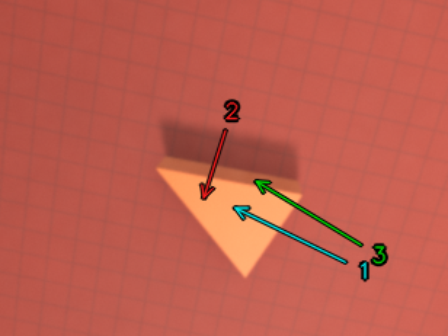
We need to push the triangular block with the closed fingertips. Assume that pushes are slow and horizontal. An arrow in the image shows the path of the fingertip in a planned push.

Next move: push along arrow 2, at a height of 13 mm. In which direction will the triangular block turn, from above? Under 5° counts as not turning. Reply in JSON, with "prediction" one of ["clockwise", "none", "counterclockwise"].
{"prediction": "counterclockwise"}
